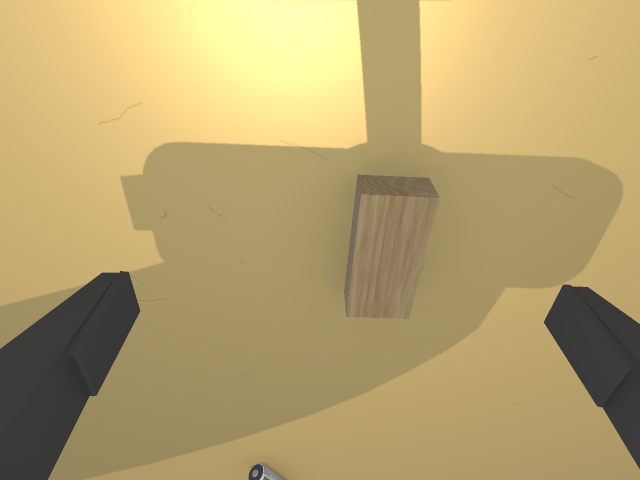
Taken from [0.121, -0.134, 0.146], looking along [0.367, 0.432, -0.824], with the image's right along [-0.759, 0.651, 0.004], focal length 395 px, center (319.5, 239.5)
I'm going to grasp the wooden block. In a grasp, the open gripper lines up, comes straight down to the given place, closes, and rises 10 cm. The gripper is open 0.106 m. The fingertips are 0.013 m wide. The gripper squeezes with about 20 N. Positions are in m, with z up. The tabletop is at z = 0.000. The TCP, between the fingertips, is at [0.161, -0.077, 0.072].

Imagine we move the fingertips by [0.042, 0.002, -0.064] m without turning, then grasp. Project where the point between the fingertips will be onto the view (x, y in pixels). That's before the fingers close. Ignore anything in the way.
[262, 244]

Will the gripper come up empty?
Yes

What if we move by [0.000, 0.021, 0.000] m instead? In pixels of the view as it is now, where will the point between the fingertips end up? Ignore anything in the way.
[394, 340]

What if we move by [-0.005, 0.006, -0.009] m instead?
[370, 279]

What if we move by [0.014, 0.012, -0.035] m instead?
[332, 266]

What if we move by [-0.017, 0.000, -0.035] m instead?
[382, 194]
